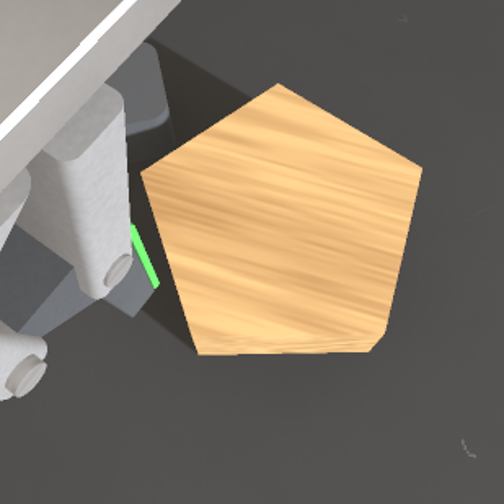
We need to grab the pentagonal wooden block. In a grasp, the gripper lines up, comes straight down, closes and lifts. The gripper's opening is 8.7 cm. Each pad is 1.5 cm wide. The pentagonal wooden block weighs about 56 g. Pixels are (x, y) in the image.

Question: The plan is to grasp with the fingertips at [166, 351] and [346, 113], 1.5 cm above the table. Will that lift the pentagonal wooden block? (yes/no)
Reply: yes
